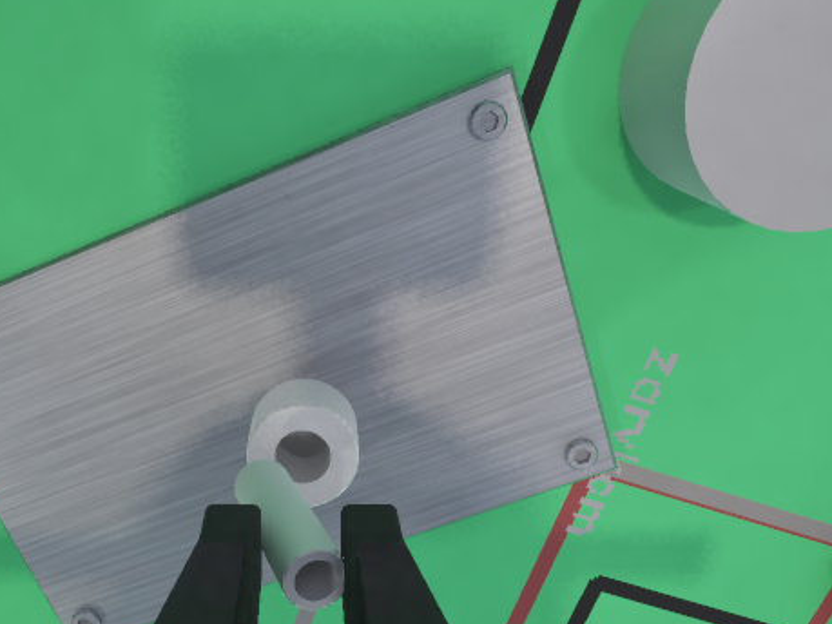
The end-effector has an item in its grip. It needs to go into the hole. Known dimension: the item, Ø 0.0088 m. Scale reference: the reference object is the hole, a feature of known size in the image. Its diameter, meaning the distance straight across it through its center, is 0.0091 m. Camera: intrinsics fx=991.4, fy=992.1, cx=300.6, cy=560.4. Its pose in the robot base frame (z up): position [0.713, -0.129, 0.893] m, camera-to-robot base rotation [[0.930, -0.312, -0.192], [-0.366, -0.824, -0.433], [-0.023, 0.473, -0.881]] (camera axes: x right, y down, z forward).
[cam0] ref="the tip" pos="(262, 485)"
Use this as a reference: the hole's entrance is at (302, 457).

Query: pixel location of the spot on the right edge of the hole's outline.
(330, 460)
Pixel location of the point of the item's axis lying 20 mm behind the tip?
(293, 541)
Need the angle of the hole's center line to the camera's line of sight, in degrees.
22.3
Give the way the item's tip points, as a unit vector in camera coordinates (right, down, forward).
[-0.25, -0.44, 0.86]
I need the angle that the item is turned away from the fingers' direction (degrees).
14.5
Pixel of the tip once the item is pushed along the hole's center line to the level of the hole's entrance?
(265, 466)
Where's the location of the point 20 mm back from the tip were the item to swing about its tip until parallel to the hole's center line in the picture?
(253, 545)
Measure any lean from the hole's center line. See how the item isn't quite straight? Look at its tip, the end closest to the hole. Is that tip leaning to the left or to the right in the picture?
Left
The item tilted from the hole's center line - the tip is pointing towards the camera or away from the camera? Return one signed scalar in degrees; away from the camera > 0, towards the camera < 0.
2.7
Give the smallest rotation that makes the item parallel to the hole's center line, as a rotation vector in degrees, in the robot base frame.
[-5, -15, 0]
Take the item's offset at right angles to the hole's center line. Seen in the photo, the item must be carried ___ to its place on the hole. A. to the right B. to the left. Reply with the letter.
A
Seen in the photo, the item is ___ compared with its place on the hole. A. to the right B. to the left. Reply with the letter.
B
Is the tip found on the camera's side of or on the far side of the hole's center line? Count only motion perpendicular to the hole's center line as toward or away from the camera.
far side
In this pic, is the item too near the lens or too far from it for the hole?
Too far
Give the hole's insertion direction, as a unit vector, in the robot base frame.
[0.00, 0.00, -1.00]
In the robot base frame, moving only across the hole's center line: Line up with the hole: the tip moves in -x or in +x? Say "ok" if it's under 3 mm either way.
+x
